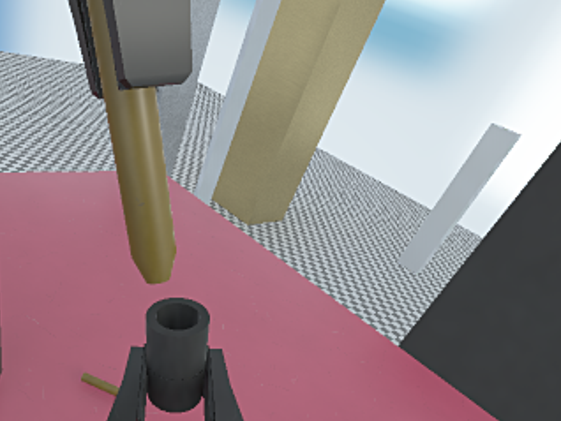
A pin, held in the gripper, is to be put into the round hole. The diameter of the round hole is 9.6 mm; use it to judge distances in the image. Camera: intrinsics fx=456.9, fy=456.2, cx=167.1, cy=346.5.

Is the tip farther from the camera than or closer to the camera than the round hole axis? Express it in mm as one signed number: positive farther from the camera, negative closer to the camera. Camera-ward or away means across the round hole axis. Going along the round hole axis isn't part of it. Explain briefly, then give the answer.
Tip at (157, 280), round hole at (177, 316)
Gap along the axis ≈ 7.6 mm
Pushed straight in, it lands at (157, 309)
Its miss has a component of 6.2 px farther from the camera
Scale that way ≈ 2.79 px/mm
Offset = 6.2 / 2.79 = 2.2 mm
Answer: 2.2
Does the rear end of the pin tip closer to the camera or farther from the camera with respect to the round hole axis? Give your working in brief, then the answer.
If it were straight, the pin would be seen about 57° from end-on
It's seen about 74° from end-on
Its rear end leans 74 - 57 = 17° farther from the camera, so its tip points closer to the camera
Answer: farther
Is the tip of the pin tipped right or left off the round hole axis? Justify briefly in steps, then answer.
Tip at (157, 280)
30 mm back along its center line: (133, 121)
If it were straight, that would be at (158, 126)
The difference has a component of 26.6 px left
At about 5.79 px/mm, that's 26.6 / 5.79 = 4.6 mm
Its rear end leans asin(4.6 / 30) = 9° that way, so its tip points right
Answer: right
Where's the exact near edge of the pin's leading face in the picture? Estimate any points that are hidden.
(157, 283)
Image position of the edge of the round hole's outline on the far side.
(177, 303)
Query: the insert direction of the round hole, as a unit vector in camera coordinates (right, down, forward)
[-0.01, 0.75, 0.66]
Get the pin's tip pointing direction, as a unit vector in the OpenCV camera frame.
[0.14, 0.90, 0.42]
